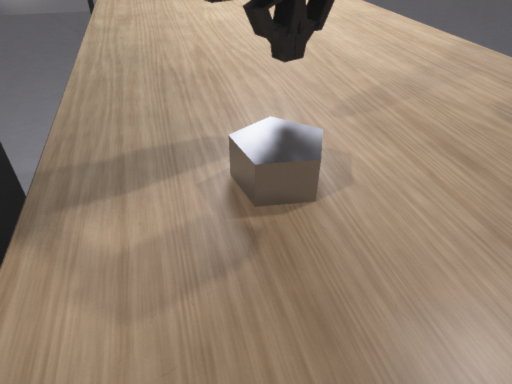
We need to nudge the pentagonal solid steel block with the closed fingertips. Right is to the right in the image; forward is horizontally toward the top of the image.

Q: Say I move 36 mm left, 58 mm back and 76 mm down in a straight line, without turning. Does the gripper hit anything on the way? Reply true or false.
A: true
